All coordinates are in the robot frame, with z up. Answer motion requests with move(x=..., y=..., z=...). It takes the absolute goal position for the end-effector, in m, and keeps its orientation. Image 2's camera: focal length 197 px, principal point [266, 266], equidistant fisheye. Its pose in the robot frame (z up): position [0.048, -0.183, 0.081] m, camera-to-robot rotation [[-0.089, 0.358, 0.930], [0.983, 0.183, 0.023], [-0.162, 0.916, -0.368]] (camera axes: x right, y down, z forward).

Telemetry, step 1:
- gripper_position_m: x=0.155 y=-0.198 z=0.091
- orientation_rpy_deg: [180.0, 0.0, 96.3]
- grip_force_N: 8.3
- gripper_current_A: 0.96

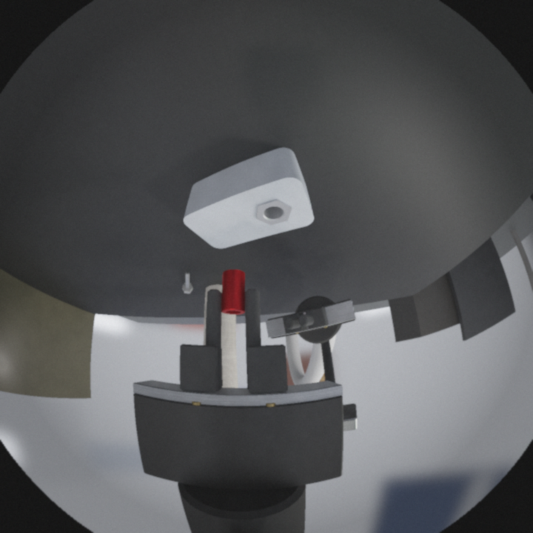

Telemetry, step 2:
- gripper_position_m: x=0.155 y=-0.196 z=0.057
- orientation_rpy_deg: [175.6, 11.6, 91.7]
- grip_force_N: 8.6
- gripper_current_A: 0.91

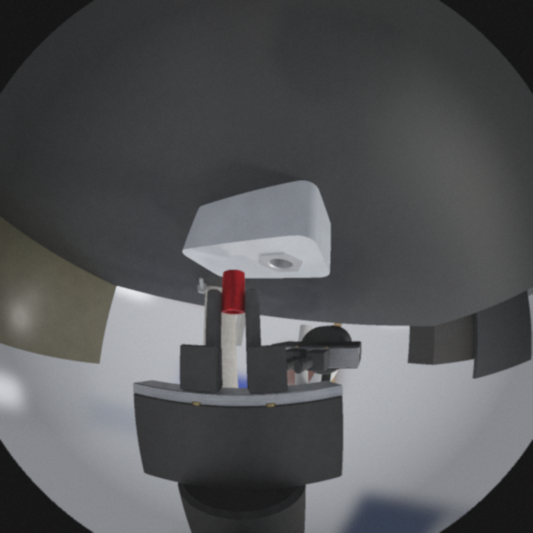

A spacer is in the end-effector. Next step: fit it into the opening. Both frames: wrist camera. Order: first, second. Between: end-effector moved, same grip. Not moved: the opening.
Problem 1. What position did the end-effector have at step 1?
x=0.155 y=-0.198 z=0.091

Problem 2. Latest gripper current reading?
0.91 A

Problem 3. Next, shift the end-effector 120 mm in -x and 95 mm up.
move(x=0.035, y=-0.196, z=0.152)
